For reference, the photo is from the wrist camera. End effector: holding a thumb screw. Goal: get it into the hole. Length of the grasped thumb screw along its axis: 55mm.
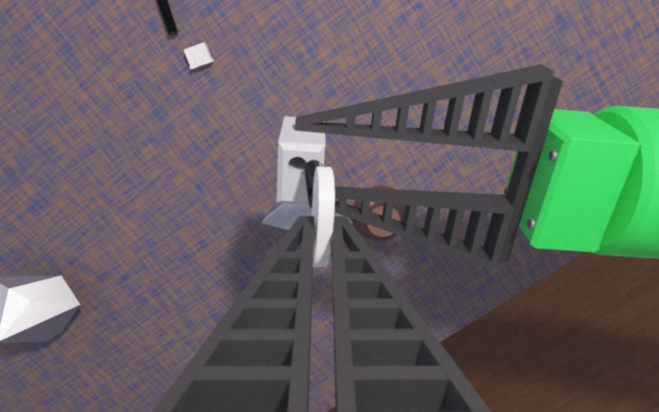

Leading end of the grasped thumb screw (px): (313, 167)
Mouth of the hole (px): (297, 165)
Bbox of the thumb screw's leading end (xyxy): [304, 159, 322, 176]
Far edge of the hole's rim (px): (296, 174)
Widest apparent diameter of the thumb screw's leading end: 18 px
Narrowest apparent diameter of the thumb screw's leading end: 17 px
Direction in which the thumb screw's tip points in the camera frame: [-0.09, -0.45, 0.89]
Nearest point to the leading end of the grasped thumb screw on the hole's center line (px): (297, 168)
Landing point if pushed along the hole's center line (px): (313, 164)
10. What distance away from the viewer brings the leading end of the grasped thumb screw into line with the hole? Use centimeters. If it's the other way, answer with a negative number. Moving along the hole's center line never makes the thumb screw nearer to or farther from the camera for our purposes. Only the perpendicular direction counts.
0.1
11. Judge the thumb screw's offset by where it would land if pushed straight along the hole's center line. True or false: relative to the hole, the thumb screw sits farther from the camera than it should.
False
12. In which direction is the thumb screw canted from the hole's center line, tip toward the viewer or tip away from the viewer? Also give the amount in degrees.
1° away
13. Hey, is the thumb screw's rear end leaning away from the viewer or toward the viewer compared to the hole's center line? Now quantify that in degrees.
1° toward
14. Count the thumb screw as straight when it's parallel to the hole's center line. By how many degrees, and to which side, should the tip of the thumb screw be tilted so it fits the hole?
5° to the right
